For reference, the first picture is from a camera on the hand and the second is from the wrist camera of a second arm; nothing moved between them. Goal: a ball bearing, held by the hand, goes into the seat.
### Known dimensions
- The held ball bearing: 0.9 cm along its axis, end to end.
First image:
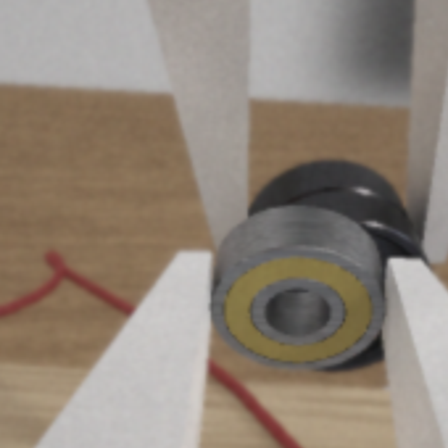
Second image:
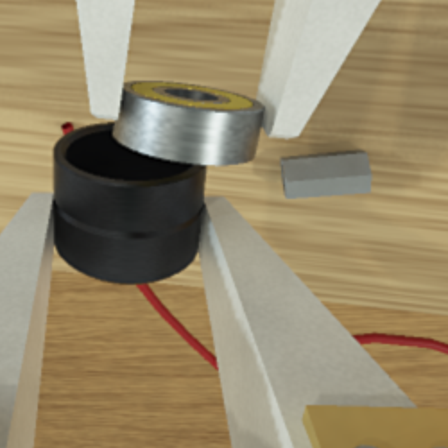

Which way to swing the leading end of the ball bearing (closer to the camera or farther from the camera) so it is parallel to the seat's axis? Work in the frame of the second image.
farther
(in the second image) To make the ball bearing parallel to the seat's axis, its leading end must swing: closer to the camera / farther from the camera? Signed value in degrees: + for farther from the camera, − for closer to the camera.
9
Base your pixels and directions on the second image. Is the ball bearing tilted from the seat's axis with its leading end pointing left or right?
left
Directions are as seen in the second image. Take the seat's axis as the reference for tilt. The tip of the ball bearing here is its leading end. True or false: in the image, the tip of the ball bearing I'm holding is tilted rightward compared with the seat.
False
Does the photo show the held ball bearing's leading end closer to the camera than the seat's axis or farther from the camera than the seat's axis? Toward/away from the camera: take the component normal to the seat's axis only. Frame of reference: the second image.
closer
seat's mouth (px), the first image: [343, 301]
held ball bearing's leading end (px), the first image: [297, 270]
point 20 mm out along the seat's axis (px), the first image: [364, 381]
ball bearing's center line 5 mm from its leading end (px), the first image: [297, 292]
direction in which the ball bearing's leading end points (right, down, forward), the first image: [0.03, -0.58, 0.81]
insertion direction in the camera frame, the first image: [-0.08, -0.46, 0.88]
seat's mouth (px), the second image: [129, 149]
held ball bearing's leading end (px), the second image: [183, 142]
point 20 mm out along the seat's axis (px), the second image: [133, 57]
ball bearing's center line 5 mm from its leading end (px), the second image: [187, 116]
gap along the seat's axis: 7 mm
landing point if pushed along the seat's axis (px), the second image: [180, 175]
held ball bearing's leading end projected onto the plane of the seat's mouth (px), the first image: [292, 246]
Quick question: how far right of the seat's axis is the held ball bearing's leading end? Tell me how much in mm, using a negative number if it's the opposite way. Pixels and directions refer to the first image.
-6
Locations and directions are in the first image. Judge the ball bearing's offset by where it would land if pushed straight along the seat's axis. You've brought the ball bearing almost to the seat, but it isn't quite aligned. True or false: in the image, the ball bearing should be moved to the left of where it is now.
False
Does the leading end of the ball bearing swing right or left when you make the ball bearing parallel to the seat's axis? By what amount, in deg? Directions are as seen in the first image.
left, 8°
